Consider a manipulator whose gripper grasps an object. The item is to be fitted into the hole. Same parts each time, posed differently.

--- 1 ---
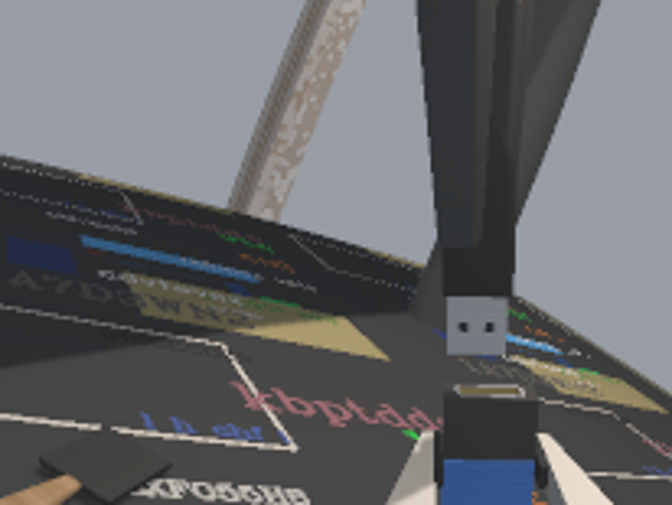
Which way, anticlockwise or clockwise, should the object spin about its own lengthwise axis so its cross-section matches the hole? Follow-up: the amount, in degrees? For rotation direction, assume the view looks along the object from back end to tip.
anticlockwise, 2 deg
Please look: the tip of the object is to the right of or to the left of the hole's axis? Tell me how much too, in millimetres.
left, 3.2 mm
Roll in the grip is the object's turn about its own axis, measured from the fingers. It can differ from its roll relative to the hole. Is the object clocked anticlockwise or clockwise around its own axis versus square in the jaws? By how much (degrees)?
anticlockwise, 24 deg
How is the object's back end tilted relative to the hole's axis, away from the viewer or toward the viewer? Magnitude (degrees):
away, 3 deg
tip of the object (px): [475, 353]
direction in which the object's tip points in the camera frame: [-0.01, 0.97, 0.23]

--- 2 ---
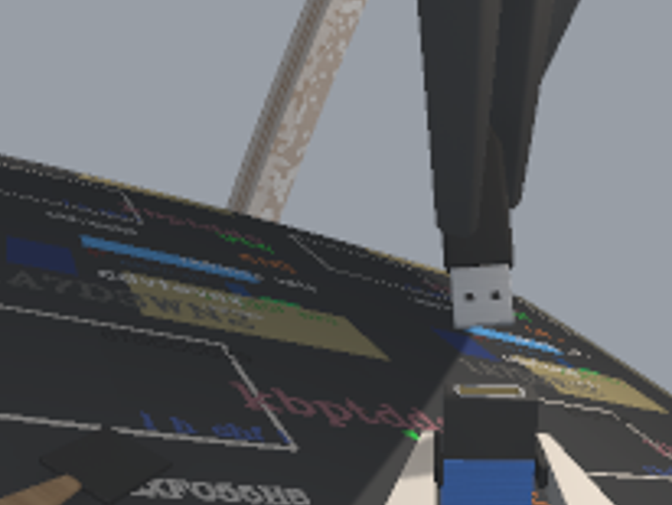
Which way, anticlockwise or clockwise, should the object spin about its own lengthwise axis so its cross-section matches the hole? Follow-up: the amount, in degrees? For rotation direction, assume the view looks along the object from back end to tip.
anticlockwise, 3 deg
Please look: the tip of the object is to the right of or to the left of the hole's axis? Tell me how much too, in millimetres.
left, 1.7 mm
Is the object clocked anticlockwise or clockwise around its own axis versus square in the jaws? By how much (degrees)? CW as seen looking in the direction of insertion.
anticlockwise, 32 deg
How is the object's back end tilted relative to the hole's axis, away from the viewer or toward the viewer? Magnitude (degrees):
away, 21 deg
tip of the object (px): [484, 325]
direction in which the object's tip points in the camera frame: [0.07, 0.99, -0.09]

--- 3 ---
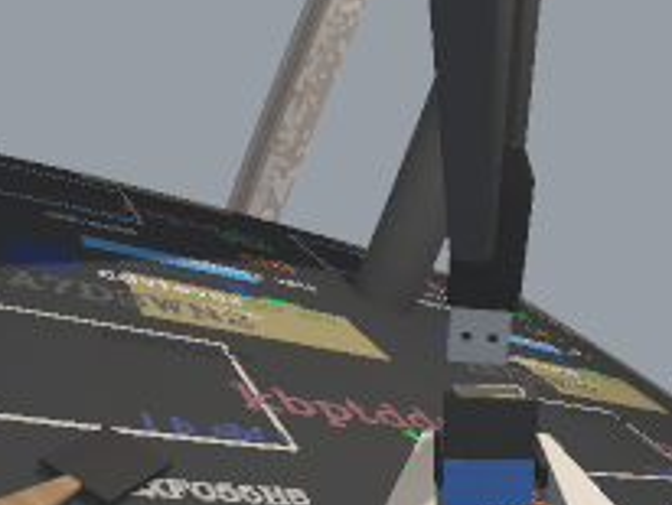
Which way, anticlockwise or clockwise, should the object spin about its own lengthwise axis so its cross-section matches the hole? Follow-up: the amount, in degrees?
clockwise, 1 deg
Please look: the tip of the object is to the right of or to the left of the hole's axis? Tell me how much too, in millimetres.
left, 3.2 mm
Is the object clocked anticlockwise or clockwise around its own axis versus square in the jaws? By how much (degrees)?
anticlockwise, 22 deg
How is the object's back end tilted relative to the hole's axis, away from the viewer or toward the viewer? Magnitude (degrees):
toward, 6 deg
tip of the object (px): [475, 359]
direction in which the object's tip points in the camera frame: [-0.08, 0.92, 0.39]

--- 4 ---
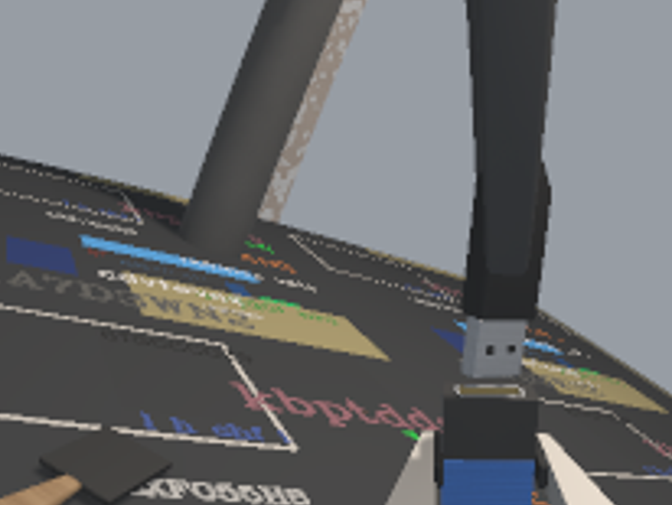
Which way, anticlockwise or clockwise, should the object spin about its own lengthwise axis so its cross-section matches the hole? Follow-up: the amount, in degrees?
clockwise, 32 deg
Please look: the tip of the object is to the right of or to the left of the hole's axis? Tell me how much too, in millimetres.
0.0 mm
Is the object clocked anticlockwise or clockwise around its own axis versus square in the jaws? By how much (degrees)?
anticlockwise, 32 deg
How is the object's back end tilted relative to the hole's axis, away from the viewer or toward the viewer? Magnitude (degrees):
away, 2 deg
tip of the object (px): [490, 374]
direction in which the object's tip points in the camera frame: [-0.10, 0.96, 0.25]

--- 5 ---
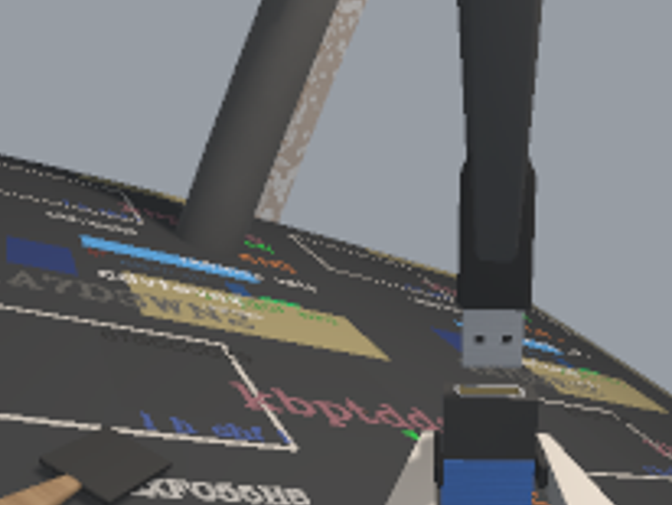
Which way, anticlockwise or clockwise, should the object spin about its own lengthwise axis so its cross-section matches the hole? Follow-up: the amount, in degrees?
0 deg
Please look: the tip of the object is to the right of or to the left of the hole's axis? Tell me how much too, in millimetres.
0.0 mm
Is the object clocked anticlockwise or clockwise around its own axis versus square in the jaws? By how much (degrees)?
0 deg
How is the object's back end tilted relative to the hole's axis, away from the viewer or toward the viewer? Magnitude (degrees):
0 deg
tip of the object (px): [491, 364]
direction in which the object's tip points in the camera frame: [-0.01, 0.96, 0.28]
